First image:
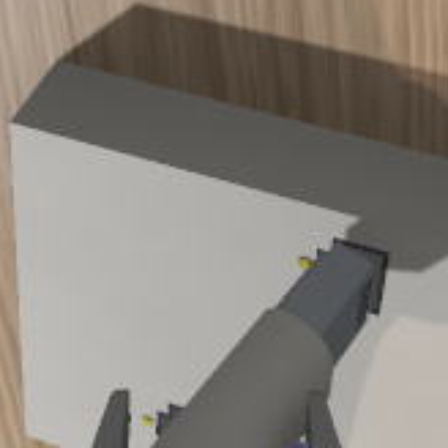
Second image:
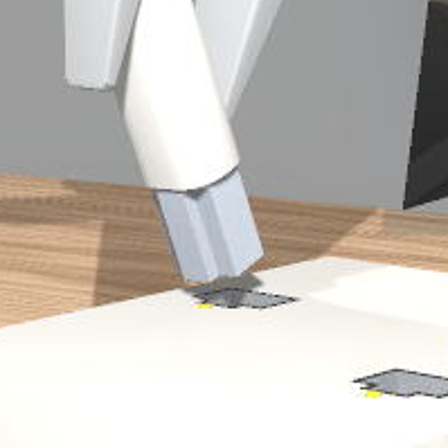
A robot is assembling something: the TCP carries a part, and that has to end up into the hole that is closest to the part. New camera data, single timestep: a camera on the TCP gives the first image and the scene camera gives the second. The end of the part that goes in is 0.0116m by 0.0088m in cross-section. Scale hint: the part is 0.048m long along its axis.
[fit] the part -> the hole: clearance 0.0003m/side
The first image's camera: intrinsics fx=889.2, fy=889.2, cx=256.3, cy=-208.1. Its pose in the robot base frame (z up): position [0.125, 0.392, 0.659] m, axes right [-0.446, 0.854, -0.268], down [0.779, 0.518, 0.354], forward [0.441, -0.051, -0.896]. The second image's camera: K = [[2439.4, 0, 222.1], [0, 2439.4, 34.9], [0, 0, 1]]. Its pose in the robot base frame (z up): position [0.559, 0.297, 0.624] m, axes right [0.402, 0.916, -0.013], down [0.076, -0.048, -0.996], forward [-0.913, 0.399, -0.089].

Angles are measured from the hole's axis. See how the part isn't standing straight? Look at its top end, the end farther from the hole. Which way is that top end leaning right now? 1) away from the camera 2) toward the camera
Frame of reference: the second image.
2

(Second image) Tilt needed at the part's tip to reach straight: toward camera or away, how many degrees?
Toward, 14.9°

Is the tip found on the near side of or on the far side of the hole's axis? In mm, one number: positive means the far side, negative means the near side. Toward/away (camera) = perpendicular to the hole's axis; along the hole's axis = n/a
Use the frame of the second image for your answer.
3

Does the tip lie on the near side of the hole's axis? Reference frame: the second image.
no

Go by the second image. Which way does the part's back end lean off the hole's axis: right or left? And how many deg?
left, 15.0°

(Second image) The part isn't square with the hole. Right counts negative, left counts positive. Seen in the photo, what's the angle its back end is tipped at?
15.0°

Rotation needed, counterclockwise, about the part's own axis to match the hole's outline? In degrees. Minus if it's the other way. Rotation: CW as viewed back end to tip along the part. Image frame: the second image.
-1.8

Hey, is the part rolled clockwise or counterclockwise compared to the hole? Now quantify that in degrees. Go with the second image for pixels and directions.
counterclockwise, 1.8°
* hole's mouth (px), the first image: (356, 276)
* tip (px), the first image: (352, 280)
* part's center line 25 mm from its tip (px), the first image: (255, 408)
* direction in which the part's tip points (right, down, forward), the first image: [0.59, -0.25, 0.76]
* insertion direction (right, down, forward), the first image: [0.27, -0.35, 0.90]
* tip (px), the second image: (220, 264)
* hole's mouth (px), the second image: (245, 298)
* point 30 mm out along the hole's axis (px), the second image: (242, 92)
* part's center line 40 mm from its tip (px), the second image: (143, 15)
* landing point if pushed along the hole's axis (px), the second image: (221, 294)
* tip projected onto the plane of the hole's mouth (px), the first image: (357, 256)
